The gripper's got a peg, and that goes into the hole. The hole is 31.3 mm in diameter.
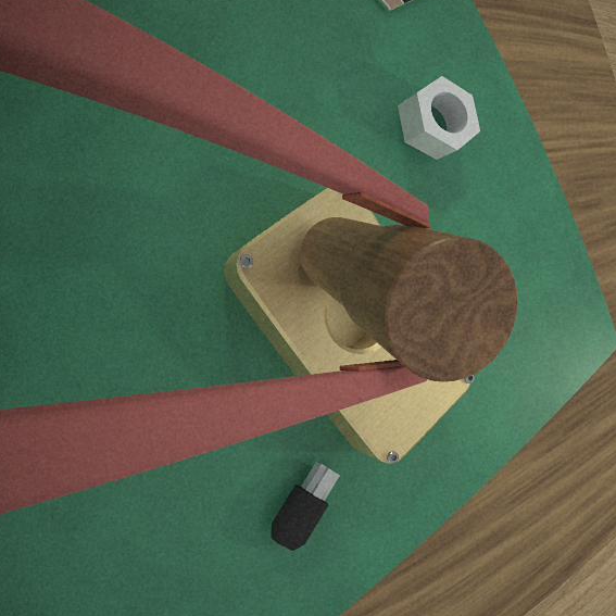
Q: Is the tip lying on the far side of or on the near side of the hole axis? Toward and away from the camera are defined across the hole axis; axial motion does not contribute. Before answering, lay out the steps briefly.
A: Tip at (334, 252), hole at (361, 314)
Gap along the axis ≈ 4.9 mm
Pushed straight in, it lands at (329, 253)
Its miss has a component of 19.6 px to the near side
Scale that way ≈ 2.07 px/mm
Offset = 19.6 / 2.07 = 9.5 mm
Answer: Near side

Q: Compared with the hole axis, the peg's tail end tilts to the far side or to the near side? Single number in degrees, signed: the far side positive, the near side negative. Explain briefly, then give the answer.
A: Tip at (334, 252)
50 mm back along its center line: (370, 270)
If it were straight, that would be at (392, 233)
The difference has a component of 24.5 px to the near side
At about 2.59 px/mm, that's 24.5 / 2.59 = 9.5 mm
Its tail end leans asin(9.5 / 50) = 11° that way, so its tip points to the far side
Answer: -11

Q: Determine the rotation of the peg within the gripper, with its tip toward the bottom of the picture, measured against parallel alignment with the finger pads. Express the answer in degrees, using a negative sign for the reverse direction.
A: -15

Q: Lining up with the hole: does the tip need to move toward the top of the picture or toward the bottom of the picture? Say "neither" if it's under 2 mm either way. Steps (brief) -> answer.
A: Tip at (334, 252), hole at (361, 314)
Gap along the axis ≈ 4.9 mm
Pushed straight in, it lands at (329, 253)
Its miss has a component of 65.3 px toward the top of the picture
Scale that way ≈ 2.28 px/mm
Offset = 65.3 / 2.28 = 28.6 mm
Answer: Down

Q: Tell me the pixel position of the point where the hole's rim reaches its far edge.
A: (391, 307)

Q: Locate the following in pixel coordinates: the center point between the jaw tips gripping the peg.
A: (422, 292)

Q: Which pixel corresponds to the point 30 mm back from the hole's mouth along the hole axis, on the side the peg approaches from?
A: (394, 312)

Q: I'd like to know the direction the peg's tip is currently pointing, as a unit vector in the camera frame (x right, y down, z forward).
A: [-0.43, -0.28, 0.86]

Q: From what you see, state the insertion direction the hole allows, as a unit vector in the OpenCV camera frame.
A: [-0.57, -0.02, 0.82]
